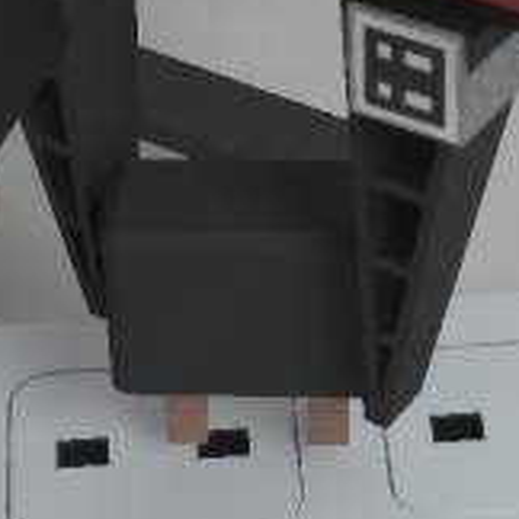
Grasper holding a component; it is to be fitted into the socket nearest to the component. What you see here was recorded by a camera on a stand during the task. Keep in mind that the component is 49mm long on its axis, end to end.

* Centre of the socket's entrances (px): (153, 448)
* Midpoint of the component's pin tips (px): (258, 437)
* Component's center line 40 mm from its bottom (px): (252, 244)
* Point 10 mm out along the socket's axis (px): (149, 404)
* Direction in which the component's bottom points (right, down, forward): [0.00, 0.76, 0.65]
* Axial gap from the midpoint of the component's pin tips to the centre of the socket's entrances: 3.0 mm
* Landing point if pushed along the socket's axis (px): (258, 450)
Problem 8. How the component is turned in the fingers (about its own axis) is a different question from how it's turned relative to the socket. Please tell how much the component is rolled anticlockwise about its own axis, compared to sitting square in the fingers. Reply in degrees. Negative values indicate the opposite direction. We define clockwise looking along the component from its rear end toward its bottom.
30
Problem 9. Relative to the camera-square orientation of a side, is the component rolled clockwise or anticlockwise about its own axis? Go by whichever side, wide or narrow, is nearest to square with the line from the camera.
Clockwise
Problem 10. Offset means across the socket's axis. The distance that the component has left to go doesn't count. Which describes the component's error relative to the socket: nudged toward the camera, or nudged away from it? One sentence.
It's nudged toward the camera.
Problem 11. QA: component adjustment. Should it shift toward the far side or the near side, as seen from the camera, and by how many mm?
Far side, 2.1 mm
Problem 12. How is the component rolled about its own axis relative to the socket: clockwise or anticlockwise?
Clockwise
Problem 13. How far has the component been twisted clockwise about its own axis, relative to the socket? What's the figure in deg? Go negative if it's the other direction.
6
